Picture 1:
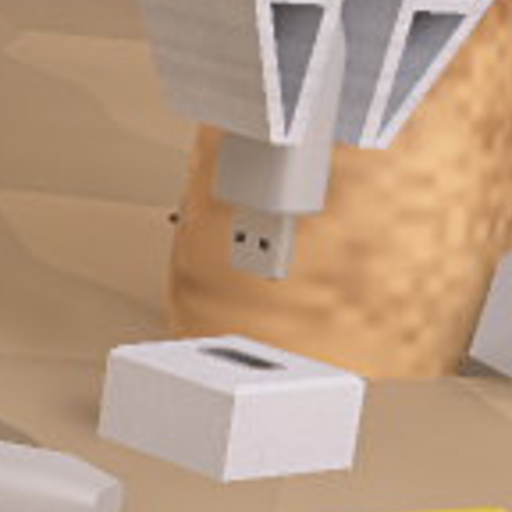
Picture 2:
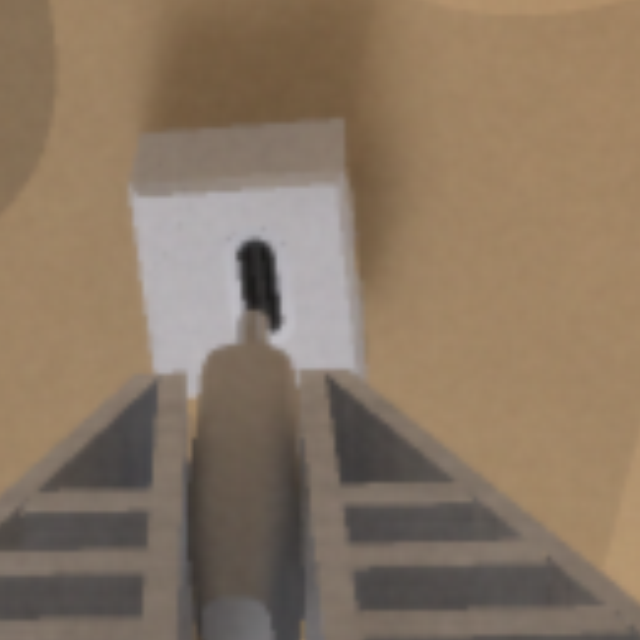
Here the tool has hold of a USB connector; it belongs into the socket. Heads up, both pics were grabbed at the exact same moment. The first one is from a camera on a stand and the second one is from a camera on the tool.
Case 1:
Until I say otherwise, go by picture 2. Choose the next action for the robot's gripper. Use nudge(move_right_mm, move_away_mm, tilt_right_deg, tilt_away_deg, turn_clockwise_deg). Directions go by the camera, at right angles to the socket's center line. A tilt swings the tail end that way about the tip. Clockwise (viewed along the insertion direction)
nudge(-0.1, -0.2, 0, 0, 0)
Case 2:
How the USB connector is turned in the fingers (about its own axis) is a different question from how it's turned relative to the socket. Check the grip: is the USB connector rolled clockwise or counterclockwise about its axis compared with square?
counterclockwise
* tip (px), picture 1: (256, 272)
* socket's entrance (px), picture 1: (241, 358)
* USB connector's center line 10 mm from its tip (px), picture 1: (270, 176)
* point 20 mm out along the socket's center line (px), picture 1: (270, 168)
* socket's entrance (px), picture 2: (259, 287)
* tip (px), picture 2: (256, 356)
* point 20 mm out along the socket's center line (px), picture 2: (249, 445)
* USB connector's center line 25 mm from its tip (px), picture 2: (243, 594)
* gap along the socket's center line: 9.2 mm
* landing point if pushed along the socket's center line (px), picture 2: (261, 289)
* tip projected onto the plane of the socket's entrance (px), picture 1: (243, 359)
